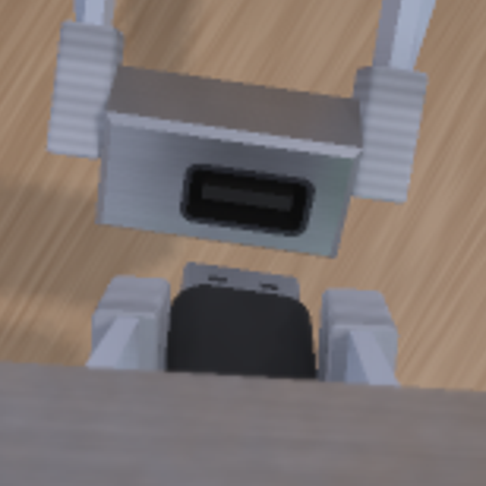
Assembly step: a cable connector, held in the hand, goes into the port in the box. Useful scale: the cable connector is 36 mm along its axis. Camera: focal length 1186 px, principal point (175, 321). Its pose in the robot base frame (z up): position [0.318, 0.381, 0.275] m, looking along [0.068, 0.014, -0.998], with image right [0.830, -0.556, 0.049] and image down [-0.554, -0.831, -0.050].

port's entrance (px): (246, 200)
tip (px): (237, 289)
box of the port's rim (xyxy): [185, 168, 309, 232]
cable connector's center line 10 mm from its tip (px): (238, 333)
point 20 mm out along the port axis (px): (241, 280)
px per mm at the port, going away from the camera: 5.8
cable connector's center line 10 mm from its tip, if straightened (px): (234, 332)
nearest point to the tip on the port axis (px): (244, 241)
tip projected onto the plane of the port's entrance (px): (240, 247)
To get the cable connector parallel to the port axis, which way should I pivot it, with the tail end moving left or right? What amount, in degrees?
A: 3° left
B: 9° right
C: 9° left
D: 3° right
A
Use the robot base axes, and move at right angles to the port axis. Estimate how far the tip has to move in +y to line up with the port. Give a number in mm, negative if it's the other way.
5.1
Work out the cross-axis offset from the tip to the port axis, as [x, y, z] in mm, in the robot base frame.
[3.8, 5.1, 5.7]
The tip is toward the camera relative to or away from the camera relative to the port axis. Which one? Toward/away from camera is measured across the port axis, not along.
away
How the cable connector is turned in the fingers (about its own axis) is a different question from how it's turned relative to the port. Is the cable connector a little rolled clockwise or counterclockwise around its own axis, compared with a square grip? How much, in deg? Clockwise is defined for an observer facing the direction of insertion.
clockwise, 9°
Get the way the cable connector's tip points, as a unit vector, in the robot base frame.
[0.42, 0.52, -0.74]
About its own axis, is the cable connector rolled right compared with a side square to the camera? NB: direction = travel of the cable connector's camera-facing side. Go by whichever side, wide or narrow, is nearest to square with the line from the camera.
yes
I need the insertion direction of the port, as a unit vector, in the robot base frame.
[0.46, 0.48, -0.75]
